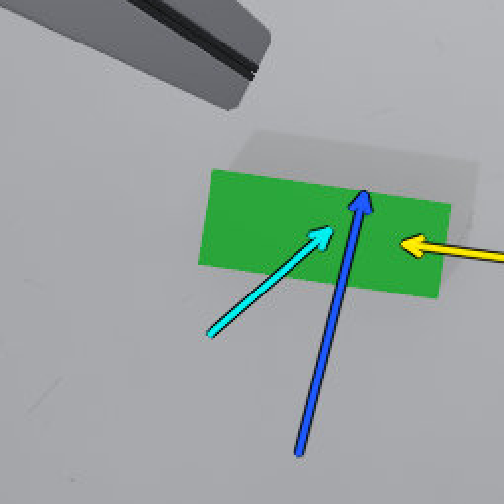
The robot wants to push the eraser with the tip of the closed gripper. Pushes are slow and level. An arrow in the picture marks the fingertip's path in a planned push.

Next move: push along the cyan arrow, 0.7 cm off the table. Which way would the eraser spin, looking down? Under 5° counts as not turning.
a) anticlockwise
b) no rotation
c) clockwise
c
